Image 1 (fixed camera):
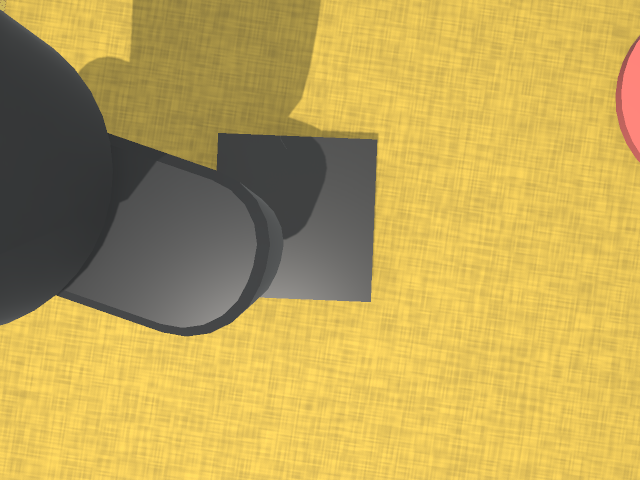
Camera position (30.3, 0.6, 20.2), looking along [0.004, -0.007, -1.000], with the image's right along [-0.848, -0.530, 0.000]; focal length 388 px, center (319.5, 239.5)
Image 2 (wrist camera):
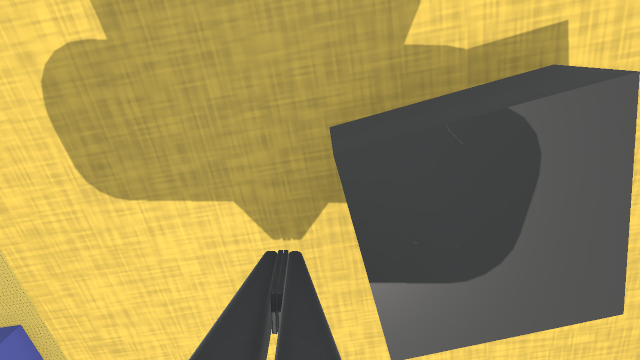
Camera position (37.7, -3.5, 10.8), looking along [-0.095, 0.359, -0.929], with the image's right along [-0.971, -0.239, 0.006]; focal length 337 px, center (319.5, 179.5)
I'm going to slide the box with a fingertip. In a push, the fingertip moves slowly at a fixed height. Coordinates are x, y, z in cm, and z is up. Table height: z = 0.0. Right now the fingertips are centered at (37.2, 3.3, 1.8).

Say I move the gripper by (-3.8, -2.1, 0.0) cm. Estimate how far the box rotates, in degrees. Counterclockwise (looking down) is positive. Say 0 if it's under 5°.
0

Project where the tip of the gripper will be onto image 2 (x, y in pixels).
(418, 237)

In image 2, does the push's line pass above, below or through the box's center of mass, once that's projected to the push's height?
Through it

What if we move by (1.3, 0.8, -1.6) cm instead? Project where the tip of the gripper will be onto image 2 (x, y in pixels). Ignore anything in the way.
(249, 252)
